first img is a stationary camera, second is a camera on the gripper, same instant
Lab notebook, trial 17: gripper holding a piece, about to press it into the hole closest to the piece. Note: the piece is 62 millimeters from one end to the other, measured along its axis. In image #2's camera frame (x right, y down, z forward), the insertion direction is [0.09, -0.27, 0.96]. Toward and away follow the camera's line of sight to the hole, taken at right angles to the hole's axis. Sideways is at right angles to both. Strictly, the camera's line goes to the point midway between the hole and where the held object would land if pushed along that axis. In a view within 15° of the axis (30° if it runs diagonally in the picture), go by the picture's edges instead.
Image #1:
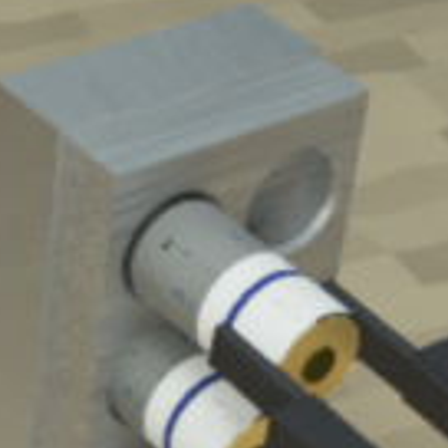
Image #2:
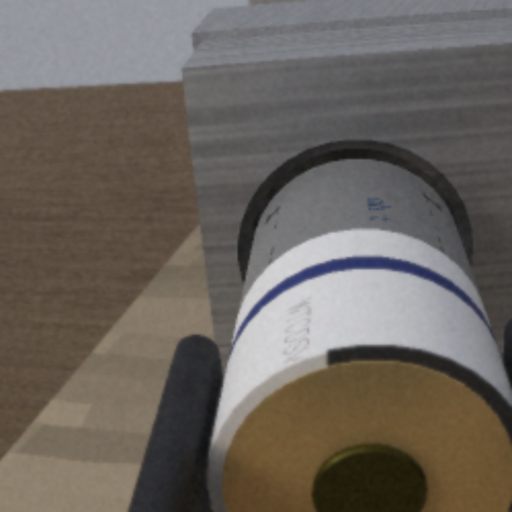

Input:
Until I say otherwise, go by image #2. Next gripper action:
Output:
It's lined up and straight, so slide it straight in.
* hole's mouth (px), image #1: [173, 246]
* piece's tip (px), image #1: [176, 249]
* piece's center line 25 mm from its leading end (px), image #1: [231, 294]
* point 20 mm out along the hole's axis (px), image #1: [217, 282]
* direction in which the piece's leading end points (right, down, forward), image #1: [-0.57, -0.47, 0.68]
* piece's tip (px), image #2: [356, 257]
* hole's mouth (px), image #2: [355, 253]
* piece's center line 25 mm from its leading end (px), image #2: [360, 329]
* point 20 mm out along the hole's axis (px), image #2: [359, 307]
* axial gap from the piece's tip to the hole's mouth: 1 mm
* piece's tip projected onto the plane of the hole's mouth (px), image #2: [356, 254]
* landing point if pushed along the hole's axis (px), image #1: [173, 247]
